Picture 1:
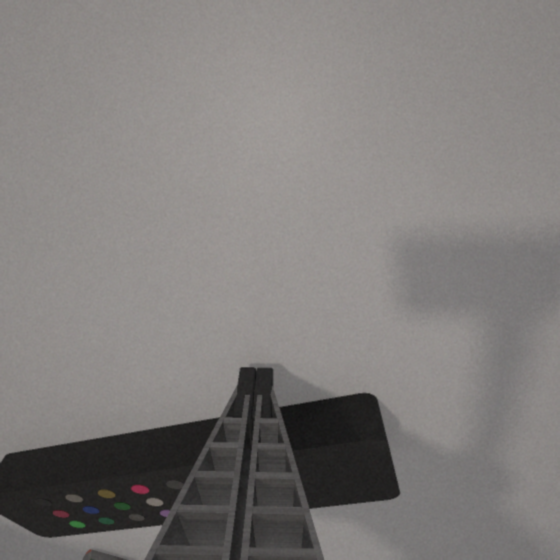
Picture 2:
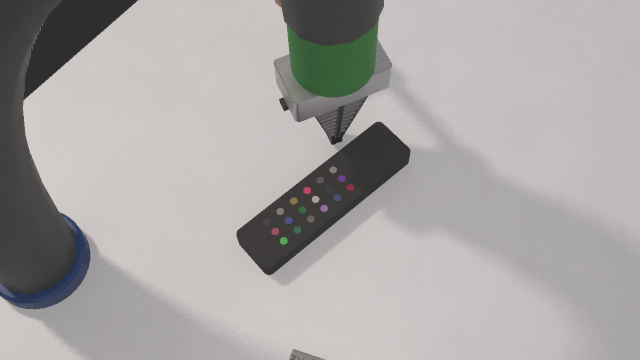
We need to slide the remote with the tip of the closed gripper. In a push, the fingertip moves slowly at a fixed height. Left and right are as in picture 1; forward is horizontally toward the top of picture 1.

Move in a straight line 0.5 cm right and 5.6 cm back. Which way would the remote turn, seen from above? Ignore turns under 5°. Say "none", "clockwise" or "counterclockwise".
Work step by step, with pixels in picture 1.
The push goes from (257, 383) to (273, 463).
In picture 1, it goes mostly down.
The center of mass is at (185, 475). Projected to the push's height, it's at (188, 464).
The push's line passes right of the center of mass.
Pushing down, right of the center of mass, turns it clockwise.
Answer: clockwise

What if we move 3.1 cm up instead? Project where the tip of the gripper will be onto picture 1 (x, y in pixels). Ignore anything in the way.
(249, 474)

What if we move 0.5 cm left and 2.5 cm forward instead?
(237, 332)
